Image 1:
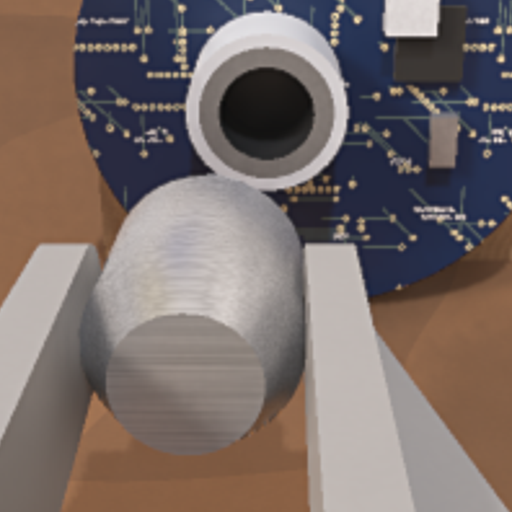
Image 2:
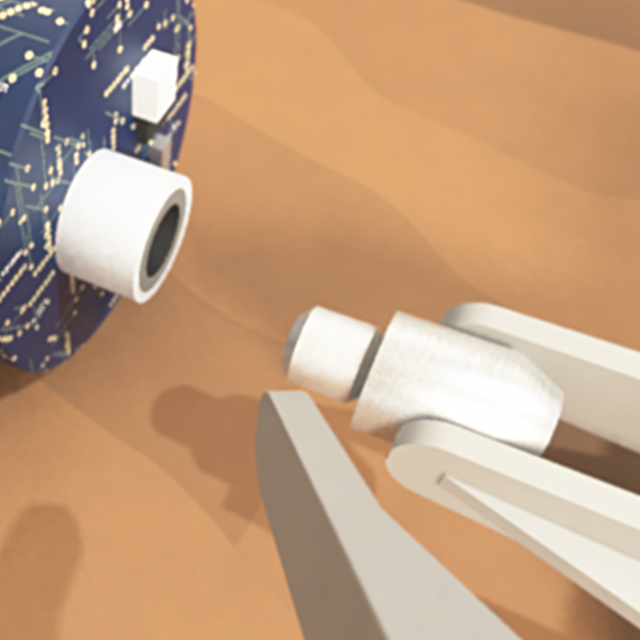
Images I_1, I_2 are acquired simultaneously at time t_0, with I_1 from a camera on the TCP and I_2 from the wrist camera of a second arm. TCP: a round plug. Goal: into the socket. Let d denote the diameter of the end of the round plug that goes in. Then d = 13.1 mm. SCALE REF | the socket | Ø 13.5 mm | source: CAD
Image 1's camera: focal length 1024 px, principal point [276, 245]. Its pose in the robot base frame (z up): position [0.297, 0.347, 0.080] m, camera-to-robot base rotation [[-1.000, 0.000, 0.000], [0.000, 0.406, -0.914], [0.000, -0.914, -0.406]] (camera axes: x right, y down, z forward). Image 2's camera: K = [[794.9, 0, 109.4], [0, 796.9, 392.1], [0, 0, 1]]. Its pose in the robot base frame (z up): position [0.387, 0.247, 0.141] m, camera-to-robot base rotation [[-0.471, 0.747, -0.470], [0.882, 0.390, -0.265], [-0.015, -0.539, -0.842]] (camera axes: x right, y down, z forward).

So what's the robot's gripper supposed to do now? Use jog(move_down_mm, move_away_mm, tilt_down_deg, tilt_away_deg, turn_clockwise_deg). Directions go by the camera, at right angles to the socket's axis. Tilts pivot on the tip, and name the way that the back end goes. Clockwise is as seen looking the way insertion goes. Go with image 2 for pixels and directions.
jog(-7.7, -0.5, 2, 3, 0)
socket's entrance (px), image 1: [266, 114]
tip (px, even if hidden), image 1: [217, 223]
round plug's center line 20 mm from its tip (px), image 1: [204, 289]
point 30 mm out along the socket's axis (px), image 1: [264, 191]
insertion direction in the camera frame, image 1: [0.00, -0.41, 0.91]
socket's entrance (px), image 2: [163, 241]
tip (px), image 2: [291, 340]
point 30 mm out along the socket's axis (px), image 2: [327, 303]
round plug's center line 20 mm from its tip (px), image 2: [410, 383]
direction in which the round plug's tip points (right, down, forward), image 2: [-0.87, -0.37, 0.32]
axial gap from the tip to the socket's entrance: 27 mm
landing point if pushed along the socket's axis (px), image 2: [147, 283]
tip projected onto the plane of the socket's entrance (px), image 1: [227, 150]

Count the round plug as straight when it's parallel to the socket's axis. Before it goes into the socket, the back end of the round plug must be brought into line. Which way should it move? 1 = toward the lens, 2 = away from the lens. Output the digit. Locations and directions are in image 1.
2

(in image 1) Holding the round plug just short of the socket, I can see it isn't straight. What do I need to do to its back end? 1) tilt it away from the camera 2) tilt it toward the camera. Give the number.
1

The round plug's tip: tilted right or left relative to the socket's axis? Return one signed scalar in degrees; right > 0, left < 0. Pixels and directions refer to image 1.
1

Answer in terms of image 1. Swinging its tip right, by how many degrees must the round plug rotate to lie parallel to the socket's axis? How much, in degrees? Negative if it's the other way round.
-1
